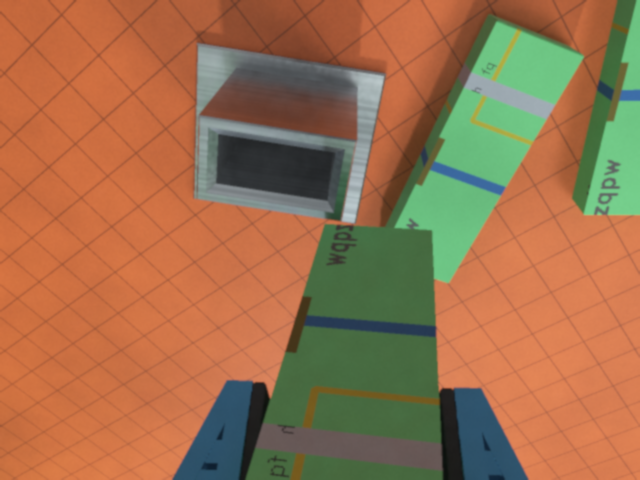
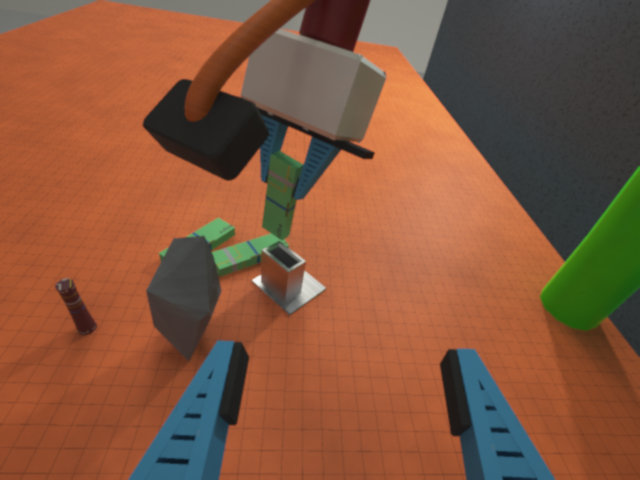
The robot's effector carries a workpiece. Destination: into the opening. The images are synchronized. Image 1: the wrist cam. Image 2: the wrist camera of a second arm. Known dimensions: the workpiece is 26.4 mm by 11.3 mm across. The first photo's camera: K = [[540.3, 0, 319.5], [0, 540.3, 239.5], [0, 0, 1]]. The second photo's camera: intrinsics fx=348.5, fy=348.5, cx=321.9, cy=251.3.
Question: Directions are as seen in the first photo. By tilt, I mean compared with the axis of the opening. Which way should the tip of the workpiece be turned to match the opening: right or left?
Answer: Left

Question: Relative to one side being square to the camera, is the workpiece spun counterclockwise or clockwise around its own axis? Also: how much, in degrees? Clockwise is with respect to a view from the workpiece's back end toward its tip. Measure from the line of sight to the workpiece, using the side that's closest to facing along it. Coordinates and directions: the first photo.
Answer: Counterclockwise, 4°

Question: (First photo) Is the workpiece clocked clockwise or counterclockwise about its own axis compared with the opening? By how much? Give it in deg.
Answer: Counterclockwise, 9°

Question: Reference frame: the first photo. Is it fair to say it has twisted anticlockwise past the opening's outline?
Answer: Yes

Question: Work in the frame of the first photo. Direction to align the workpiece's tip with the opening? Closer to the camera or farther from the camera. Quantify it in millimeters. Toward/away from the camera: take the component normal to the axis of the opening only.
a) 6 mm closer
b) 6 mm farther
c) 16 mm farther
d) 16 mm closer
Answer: d

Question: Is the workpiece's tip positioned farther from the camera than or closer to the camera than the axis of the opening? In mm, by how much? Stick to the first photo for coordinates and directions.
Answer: Farther, 16 mm

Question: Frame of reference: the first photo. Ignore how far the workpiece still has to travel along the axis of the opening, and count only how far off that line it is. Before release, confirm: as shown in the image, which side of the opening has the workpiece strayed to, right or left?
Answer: Right

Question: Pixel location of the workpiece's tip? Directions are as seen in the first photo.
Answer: [376, 245]

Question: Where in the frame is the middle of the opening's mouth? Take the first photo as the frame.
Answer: [273, 171]

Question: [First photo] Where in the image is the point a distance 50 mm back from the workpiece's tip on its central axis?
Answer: [357, 393]

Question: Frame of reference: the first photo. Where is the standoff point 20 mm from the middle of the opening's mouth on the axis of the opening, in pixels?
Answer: [260, 210]

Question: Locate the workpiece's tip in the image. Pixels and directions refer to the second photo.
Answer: [275, 231]

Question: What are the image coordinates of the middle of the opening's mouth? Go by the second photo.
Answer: [283, 255]

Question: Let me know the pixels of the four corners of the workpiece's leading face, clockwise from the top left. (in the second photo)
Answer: [261, 227], [269, 222], [289, 235], [282, 241]

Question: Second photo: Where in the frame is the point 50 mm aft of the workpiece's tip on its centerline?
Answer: [282, 190]

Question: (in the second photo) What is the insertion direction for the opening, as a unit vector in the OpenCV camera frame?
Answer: [-0.14, 0.73, 0.67]

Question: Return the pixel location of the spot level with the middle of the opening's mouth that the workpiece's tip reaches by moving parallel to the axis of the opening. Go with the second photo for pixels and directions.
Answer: [275, 233]

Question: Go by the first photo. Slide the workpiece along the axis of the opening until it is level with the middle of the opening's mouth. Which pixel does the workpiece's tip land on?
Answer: [376, 239]

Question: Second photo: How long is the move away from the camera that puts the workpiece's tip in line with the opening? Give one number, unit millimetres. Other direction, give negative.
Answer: -30
